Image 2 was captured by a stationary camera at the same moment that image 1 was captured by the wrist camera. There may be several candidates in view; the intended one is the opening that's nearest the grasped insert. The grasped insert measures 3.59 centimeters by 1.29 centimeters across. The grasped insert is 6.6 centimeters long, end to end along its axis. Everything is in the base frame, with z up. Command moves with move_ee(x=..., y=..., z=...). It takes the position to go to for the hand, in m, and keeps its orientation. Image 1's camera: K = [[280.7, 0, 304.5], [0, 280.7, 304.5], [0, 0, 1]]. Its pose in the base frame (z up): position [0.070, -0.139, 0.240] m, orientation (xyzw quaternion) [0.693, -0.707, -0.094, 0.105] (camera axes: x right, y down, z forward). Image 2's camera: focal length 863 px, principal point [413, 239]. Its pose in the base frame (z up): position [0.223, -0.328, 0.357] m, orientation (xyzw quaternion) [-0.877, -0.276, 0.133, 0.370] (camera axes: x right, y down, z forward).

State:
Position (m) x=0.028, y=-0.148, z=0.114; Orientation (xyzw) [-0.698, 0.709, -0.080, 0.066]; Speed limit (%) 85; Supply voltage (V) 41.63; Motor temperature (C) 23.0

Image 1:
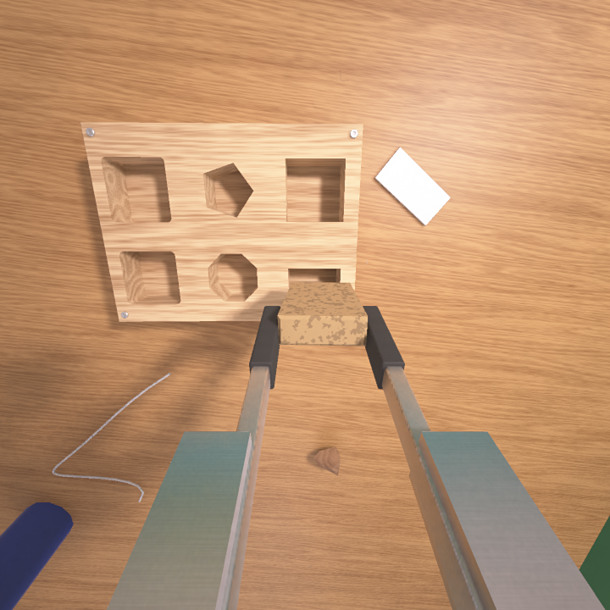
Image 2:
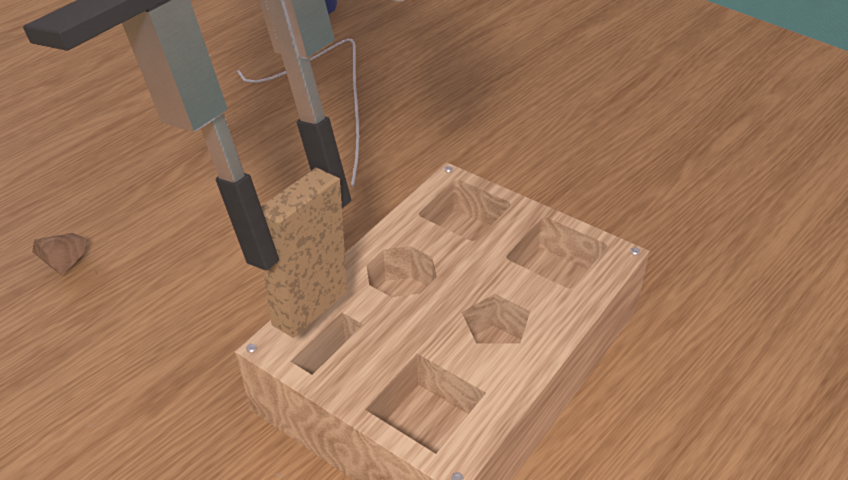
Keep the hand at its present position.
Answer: move_ee(x=0.028, y=-0.148, z=0.114)

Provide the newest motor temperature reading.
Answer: 23.0 C
